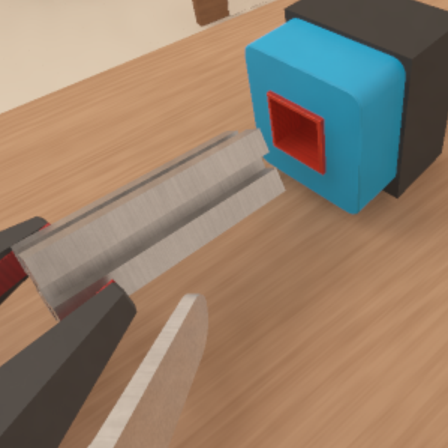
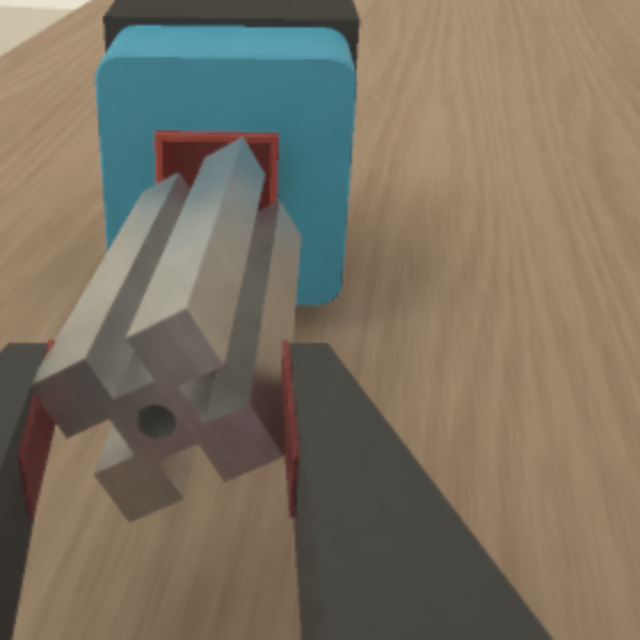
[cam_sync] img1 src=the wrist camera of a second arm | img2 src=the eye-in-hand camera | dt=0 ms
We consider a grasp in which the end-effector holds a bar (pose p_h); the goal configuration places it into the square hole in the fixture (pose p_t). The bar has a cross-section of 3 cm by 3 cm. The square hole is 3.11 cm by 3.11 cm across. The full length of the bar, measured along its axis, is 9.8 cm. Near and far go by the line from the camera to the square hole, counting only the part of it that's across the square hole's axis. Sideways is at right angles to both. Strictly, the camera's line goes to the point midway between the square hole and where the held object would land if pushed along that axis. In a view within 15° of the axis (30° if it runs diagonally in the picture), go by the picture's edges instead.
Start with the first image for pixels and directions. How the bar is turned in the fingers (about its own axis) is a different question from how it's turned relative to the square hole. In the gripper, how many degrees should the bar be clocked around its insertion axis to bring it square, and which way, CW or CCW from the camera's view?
31° CW
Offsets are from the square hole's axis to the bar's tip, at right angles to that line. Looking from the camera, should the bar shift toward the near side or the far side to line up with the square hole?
Far side
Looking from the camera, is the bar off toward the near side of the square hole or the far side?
Near side
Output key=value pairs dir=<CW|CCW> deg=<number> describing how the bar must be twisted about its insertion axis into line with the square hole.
dir=CW deg=31
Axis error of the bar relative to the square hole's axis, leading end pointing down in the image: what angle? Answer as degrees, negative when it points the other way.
5
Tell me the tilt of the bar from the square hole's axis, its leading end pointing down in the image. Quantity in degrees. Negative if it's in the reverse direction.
5
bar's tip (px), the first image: x=254, y=159
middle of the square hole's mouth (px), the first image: x=294, y=134
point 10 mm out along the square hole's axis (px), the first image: x=280, y=145
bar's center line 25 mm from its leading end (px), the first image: x=209, y=186
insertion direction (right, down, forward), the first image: [0.66, -0.53, 0.53]
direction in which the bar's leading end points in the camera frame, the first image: [0.70, -0.44, 0.56]
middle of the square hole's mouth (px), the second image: x=216, y=192
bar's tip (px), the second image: x=222, y=213
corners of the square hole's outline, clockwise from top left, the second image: x=161, y=141, x=271, y=143, x=268, y=241, x=165, y=239
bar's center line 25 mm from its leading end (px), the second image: x=210, y=250
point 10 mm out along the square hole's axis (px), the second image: x=214, y=206
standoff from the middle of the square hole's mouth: 29.7 mm
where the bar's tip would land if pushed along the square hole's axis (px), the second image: x=227, y=170
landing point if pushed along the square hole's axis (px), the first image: x=298, y=126
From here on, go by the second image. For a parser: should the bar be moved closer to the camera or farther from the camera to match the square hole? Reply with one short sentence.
It should be moved farther from the camera.
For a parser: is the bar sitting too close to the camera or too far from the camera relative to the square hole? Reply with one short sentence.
It is too close to the camera.
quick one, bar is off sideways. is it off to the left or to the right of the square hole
to the right
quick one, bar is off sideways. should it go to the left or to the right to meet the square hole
to the left
